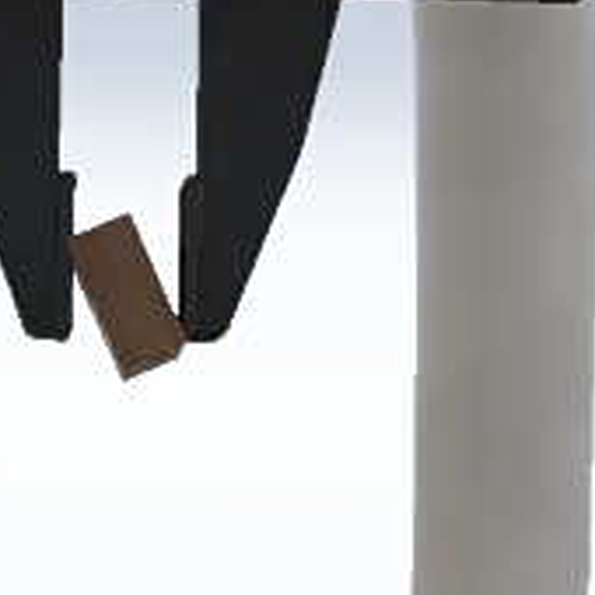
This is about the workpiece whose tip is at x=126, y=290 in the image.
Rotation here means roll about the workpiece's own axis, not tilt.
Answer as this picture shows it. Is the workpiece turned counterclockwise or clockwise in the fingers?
counterclockwise

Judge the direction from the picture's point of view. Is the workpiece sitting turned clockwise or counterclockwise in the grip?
counterclockwise

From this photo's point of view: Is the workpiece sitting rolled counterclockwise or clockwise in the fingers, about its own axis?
counterclockwise

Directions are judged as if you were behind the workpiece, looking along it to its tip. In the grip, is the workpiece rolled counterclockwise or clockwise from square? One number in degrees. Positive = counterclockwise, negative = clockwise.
-25
